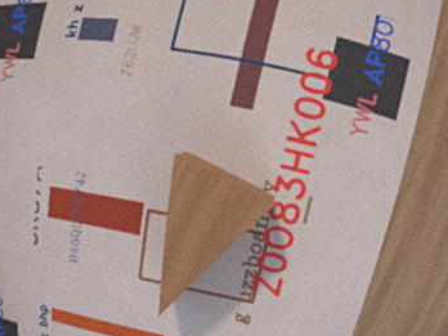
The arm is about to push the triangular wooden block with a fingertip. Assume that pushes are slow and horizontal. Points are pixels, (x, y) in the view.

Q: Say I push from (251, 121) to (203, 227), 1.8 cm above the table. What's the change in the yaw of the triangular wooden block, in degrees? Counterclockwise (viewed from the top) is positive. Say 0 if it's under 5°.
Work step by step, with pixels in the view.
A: In the view, it goes mostly down.
The center of mass is at (204, 221).
The push's line passes through the center of mass.
Pushing down, through the center of mass, slides it with almost no turn.
Answer: 0
